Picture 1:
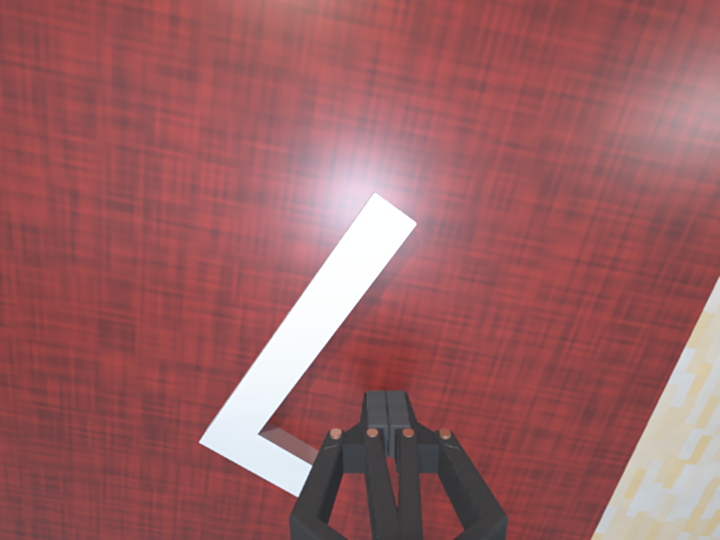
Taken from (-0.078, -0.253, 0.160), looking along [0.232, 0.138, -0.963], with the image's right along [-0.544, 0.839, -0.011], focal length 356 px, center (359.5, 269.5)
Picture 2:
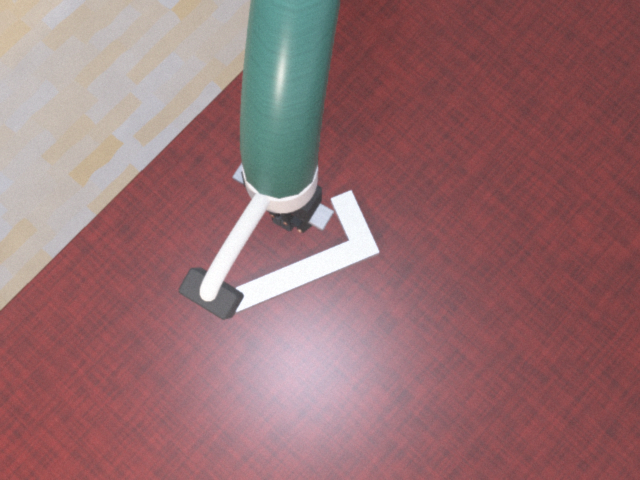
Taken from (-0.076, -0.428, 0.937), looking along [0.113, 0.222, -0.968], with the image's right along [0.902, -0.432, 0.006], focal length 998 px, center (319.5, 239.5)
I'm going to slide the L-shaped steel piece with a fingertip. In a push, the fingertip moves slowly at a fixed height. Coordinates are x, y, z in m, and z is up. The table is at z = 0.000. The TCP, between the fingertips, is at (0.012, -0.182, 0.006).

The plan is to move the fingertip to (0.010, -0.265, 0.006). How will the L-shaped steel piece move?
It slides, and turns counterclockwise by about 30° (seen from above).
